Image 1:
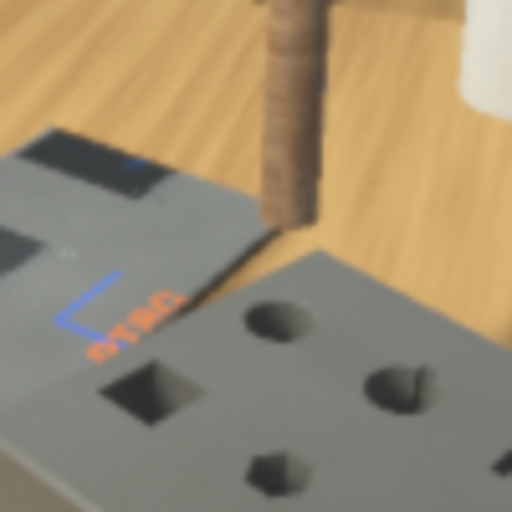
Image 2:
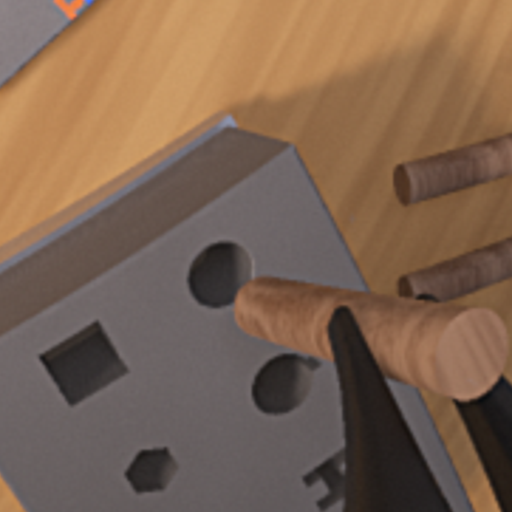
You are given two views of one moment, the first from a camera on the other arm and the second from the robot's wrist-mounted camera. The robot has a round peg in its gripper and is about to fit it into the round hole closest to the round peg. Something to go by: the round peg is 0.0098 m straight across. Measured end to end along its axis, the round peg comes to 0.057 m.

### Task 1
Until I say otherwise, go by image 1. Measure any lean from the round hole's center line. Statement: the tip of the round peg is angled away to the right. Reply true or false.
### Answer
true
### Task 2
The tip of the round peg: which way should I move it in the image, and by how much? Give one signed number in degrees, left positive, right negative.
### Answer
2°
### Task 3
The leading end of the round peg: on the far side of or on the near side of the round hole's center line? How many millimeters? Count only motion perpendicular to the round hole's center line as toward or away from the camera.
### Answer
near side, 0.1 mm
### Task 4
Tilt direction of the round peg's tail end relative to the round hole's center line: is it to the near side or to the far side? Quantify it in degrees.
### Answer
far side, 10°
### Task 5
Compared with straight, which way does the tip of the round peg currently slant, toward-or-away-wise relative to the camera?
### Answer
Toward the camera
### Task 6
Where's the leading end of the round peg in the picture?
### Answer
(288, 218)
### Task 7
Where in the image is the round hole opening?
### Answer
(280, 320)
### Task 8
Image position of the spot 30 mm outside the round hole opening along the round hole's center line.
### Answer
(295, 166)
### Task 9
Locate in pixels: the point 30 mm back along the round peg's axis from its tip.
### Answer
(298, 42)
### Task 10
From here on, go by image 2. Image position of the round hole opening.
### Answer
(221, 275)
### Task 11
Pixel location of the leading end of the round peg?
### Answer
(262, 306)
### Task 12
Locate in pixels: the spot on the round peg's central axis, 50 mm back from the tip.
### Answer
(436, 346)
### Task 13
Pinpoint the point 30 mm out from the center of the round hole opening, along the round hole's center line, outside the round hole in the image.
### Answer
(289, 323)
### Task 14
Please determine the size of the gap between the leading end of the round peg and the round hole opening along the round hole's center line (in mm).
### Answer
20.1 mm
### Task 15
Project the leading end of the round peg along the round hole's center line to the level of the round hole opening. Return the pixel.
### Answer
(219, 275)
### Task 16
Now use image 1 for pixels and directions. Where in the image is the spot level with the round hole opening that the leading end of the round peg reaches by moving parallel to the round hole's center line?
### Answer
(278, 320)
